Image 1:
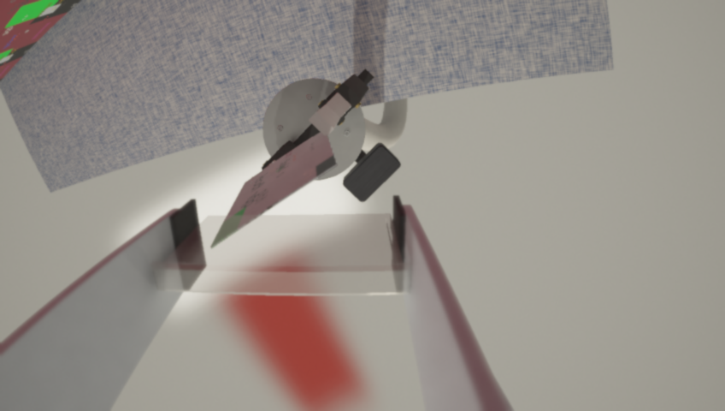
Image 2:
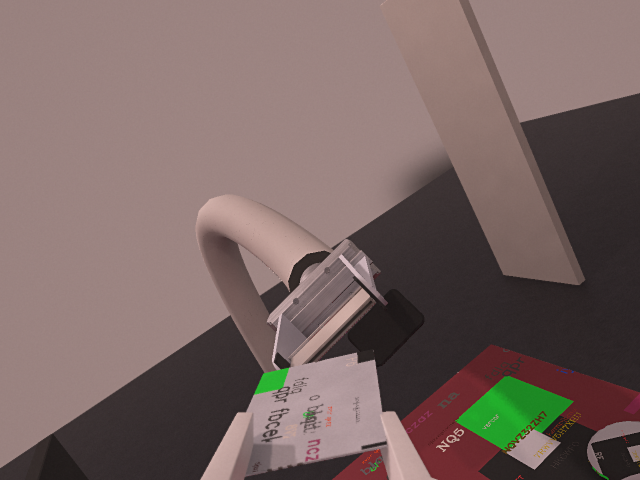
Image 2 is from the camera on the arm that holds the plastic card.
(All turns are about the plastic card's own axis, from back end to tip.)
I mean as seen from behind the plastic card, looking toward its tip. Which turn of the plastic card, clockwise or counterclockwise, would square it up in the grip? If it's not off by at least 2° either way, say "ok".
Clockwise

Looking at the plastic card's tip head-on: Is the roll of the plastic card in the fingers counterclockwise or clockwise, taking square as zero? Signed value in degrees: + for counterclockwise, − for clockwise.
-14
